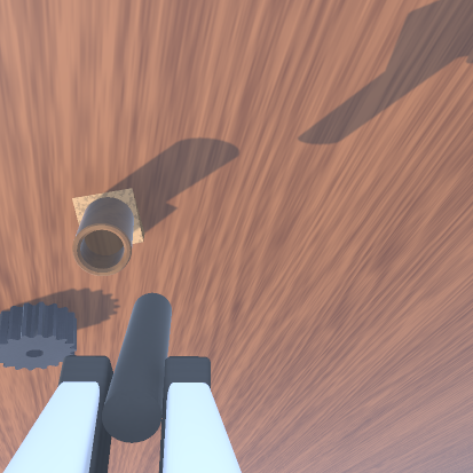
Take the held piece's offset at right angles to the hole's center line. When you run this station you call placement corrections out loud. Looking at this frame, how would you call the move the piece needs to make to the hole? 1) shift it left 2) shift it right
1
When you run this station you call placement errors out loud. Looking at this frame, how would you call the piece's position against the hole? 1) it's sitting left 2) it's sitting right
2
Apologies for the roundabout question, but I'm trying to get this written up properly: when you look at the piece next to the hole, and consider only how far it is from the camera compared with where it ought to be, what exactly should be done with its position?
Move it closer to the camera
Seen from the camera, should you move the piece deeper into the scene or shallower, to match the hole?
Shallower
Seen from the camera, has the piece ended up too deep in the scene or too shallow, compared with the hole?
Too deep
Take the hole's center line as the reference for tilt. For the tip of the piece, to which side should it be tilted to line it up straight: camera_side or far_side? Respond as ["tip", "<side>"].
["tip", "camera_side"]
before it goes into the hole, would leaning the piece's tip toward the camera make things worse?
no
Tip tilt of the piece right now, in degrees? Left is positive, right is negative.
-6°
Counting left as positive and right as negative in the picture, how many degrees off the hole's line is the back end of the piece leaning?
6°
